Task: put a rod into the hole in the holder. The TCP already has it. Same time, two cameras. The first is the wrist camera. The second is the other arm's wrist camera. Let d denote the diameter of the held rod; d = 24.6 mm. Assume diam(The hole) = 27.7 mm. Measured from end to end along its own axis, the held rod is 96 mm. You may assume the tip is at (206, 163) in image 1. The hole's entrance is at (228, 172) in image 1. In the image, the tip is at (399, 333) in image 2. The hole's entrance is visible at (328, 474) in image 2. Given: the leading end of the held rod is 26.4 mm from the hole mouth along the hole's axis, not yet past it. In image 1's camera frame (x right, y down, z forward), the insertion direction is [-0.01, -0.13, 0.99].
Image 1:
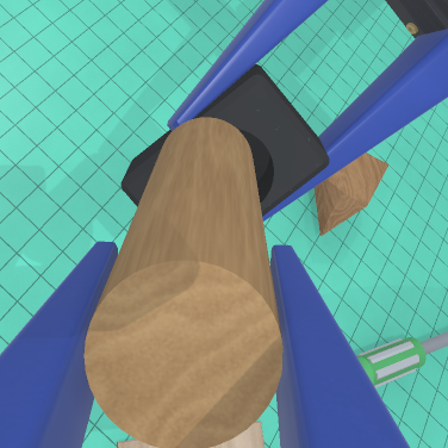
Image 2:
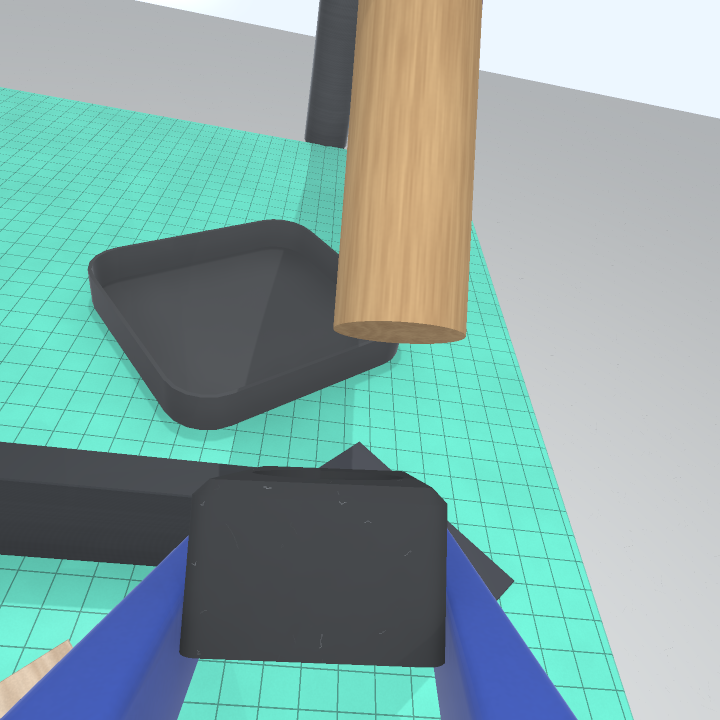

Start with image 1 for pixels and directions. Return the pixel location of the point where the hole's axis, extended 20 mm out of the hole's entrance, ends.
(228, 194)
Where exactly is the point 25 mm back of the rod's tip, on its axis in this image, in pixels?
(203, 191)
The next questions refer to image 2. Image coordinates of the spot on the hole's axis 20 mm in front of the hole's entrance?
(333, 366)
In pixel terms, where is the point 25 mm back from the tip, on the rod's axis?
(407, 205)
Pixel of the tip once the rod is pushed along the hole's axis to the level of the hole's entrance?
(394, 477)
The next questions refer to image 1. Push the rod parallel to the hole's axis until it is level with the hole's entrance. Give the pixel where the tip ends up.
(209, 137)
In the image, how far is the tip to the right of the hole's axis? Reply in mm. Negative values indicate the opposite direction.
-6
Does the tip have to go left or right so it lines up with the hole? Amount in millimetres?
Right, 6 mm
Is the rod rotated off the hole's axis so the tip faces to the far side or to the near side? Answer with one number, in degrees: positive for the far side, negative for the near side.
3
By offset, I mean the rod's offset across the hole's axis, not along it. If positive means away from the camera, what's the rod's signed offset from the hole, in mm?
-10 mm
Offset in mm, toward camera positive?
10 mm
